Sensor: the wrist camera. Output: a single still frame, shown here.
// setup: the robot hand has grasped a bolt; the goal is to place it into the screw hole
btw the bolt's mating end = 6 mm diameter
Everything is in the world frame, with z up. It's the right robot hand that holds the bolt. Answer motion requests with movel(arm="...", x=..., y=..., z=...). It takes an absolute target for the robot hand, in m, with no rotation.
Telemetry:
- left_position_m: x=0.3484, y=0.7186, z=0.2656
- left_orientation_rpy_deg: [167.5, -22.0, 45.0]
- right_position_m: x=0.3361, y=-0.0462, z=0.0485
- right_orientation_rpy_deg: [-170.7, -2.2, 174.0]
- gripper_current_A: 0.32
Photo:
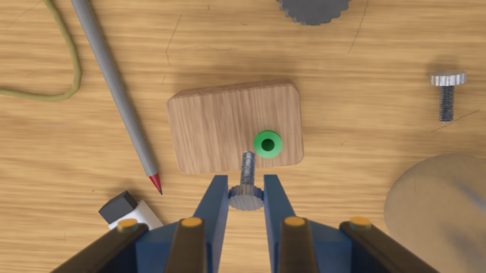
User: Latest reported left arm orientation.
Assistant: [167.5, -22.0, 45.0]

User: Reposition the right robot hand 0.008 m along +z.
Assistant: movel(arm="right", x=0.3361, y=-0.0462, z=0.0565)
